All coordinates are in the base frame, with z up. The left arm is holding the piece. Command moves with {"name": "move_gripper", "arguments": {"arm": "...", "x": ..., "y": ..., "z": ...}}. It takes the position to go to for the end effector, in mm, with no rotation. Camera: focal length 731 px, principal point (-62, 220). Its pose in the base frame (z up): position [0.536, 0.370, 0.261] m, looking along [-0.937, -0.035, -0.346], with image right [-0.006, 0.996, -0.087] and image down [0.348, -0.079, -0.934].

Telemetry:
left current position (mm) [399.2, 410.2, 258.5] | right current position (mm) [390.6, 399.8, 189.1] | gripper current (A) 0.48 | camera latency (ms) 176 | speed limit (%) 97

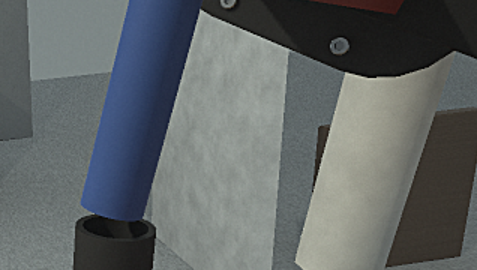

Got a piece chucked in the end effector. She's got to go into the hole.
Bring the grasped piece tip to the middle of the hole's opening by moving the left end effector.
{"name": "move_gripper", "arguments": {"arm": "left", "x": 396.6, "y": 411.6, "z": 253.7}}
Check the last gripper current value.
0.48 A
